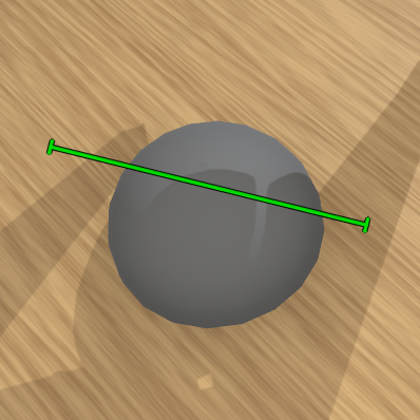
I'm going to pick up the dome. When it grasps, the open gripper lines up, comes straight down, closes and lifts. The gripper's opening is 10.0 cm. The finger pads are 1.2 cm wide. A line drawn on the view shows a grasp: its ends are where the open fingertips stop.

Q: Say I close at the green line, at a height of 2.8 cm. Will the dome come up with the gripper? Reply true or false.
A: false
